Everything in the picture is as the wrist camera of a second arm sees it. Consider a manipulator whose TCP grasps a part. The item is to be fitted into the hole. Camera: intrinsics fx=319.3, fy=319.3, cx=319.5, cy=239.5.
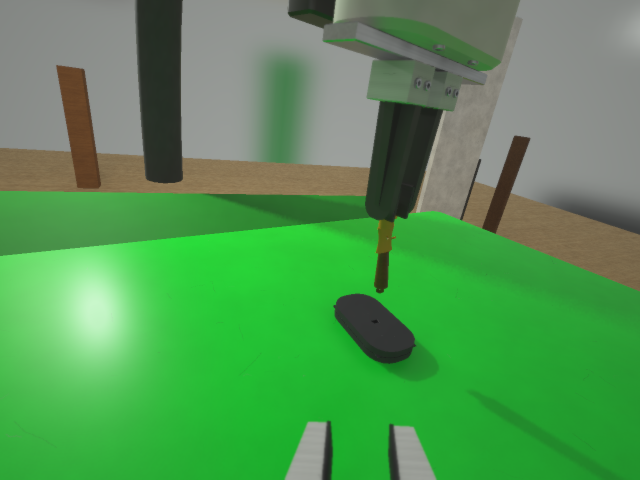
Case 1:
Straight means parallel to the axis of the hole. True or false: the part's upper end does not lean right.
true
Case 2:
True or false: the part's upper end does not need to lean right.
false
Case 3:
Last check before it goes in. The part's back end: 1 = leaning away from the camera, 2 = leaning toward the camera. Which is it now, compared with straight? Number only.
2
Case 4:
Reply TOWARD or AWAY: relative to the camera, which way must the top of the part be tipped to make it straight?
AWAY
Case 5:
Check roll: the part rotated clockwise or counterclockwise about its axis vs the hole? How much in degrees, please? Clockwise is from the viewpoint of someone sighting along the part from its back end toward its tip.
Can't tell exactly from this view: somewhere between 5° clockwise and 49° counterclockwise. I'd look again from closer, or from another side.
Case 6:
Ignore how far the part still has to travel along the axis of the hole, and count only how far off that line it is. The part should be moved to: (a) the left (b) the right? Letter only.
b
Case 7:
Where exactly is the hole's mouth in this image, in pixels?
(375, 321)
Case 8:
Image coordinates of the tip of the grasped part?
(380, 292)
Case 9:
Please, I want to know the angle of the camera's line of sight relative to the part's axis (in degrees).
58
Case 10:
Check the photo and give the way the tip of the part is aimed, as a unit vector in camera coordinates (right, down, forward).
[0.00, 0.92, 0.40]
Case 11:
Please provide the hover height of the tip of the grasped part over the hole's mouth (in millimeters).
25
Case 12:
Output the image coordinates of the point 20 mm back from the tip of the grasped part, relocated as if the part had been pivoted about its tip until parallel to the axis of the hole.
(386, 265)
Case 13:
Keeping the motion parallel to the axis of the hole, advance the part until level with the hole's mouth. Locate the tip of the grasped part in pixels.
(373, 322)
